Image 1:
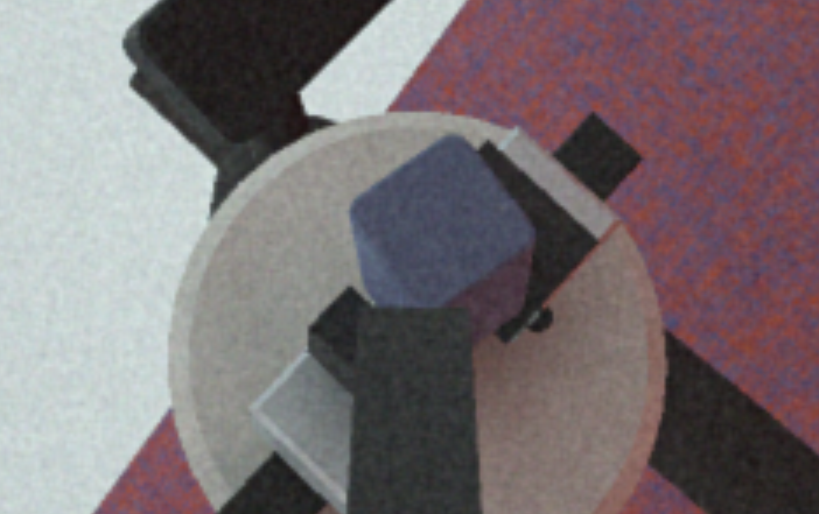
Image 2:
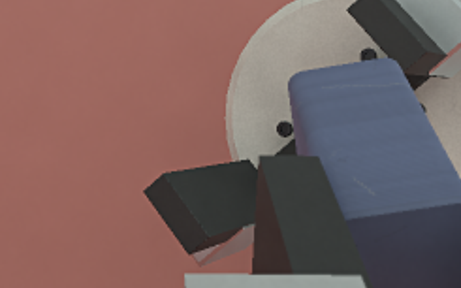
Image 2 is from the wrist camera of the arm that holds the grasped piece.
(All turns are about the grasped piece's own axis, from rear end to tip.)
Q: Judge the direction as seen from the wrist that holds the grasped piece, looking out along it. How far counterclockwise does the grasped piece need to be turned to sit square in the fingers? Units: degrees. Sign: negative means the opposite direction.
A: -11

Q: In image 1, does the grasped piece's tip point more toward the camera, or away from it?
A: Toward
